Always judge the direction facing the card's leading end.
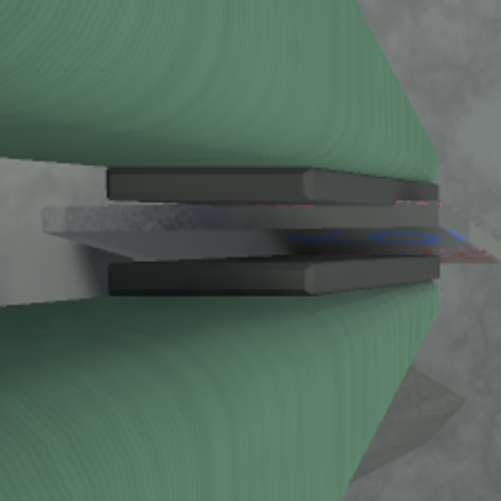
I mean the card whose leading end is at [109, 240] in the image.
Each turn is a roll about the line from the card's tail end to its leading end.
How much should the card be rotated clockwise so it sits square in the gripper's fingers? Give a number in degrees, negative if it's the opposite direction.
8
